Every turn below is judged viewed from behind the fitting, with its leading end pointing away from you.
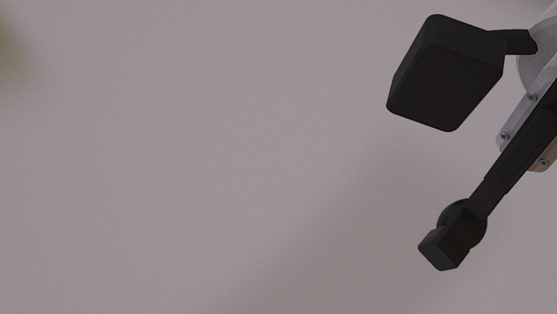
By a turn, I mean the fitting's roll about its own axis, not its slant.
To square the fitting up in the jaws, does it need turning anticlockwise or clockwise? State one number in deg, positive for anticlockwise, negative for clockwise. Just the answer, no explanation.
-20
